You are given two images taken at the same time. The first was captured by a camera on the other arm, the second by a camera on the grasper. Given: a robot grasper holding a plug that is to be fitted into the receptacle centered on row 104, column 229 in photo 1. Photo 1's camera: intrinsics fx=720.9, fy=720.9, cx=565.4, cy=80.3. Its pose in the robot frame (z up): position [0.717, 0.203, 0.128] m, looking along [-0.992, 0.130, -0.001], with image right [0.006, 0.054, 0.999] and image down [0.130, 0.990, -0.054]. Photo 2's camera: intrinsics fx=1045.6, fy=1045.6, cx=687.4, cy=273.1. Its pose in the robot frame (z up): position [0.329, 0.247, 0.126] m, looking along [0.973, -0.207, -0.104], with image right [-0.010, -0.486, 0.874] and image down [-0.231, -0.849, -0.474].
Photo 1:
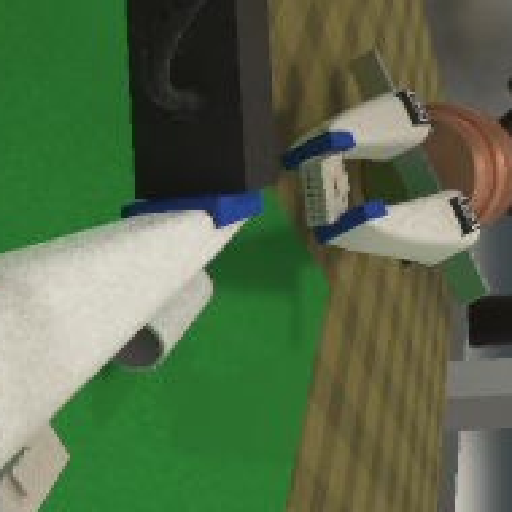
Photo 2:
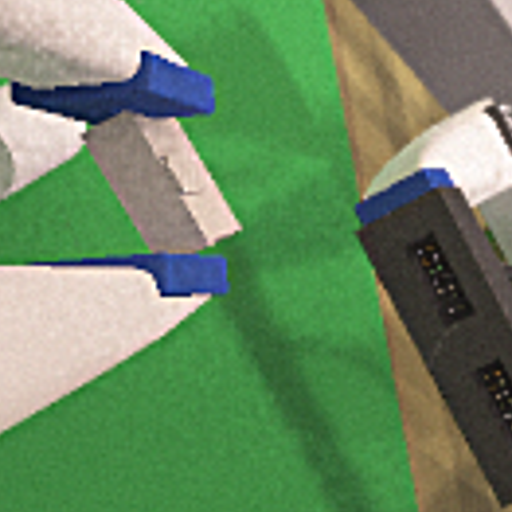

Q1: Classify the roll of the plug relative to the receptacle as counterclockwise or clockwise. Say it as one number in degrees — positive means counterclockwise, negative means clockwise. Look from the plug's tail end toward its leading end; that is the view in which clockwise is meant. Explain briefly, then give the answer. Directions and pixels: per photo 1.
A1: Across its leading end, its midline runs from (310, 162) to (318, 225)
Matched to the receptacle, that would run from (310, 162) to (317, 225)
So it's rolled about 0°
Answer: 0

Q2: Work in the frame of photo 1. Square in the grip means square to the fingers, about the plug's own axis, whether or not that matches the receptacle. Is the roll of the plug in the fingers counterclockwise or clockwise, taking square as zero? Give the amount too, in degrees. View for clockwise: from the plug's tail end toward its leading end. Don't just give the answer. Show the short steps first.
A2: Across its leading end, its midline runs from (310, 162) to (318, 225)
Square in the fingers, that would run from (298, 166) to (329, 222)
So it's rolled about 23° counterclockwise
Answer: 23 degrees counterclockwise

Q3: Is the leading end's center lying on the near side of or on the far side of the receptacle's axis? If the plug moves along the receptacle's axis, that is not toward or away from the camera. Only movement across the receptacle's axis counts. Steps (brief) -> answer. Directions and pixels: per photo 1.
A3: Photo 1: leading end at (314, 194), receptacle at (229, 104)
Photo 2: leading end at (187, 183), receptacle at (438, 279)
Let g be the gap along the axis, d the offset away from photo 1's camera, and s the offset downward in photo 1
s ≈ 27.0 mm
In photo 1 it looks 25.2 mm out along the axis: 0.44 g - 0.88 d + 0.15 s = 25.2
In photo 2 it looks 33.0 mm out along the axis: 0.3 g + 0.95 d + 0.11 s = 33.0
Solving: g = 68.2 mm, d = 10.1 mm
Answer: Far side
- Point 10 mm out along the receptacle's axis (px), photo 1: (249, 104)
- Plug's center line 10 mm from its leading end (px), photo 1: (327, 186)
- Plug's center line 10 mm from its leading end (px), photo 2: (160, 187)
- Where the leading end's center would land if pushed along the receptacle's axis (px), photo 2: (350, 185)
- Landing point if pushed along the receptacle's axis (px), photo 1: (201, 231)

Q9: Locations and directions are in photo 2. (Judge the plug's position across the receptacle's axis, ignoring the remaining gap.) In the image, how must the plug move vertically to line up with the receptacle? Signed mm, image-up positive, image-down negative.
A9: -23.2 mm

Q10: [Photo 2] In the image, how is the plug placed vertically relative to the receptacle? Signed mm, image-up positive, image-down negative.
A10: +23.2 mm
